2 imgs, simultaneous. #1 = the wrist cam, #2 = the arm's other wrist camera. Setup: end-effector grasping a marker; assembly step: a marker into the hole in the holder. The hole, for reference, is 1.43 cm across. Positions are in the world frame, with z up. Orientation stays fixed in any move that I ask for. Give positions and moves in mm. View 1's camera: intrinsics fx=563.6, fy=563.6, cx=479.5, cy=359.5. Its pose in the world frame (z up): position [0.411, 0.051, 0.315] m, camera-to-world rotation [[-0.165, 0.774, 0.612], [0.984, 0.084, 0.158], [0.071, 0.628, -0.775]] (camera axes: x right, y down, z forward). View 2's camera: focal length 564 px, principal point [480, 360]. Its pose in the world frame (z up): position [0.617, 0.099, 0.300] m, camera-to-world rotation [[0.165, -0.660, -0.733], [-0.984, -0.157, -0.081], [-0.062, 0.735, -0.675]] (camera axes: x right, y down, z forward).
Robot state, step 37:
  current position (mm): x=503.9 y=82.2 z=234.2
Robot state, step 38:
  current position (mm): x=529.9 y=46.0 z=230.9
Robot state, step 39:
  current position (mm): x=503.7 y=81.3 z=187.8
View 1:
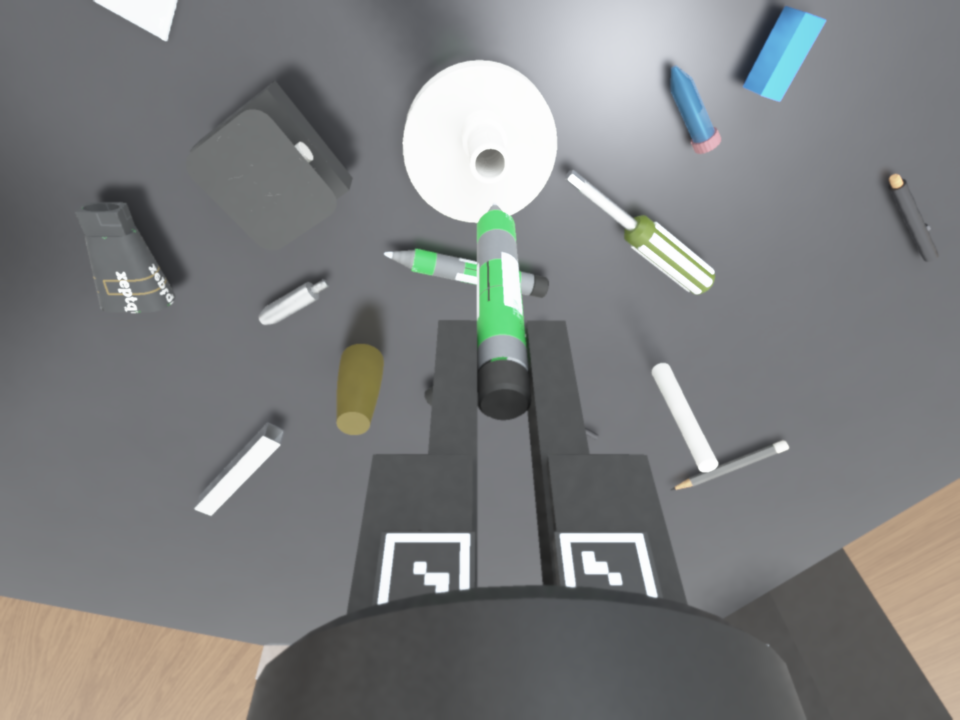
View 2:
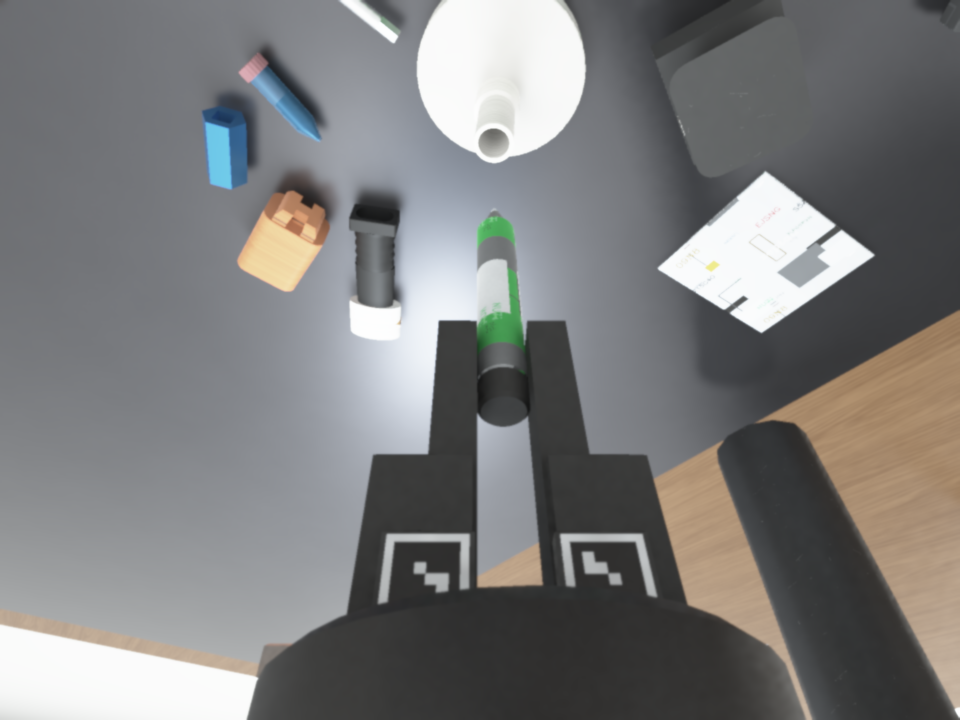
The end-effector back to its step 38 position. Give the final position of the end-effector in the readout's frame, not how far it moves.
x=529.9 y=46.0 z=230.9

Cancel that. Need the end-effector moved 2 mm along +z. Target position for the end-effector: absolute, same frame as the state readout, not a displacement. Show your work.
Now at x=503.7 y=81.3 z=187.8
Move by x=0.0 y=0.0 z=2.0
x: 503.7 + 0.0 = 503.7
y: 81.3 + 0.0 = 81.3
z: 187.8 + 2.0 = 189.8
Answer: x=503.7 y=81.3 z=189.8
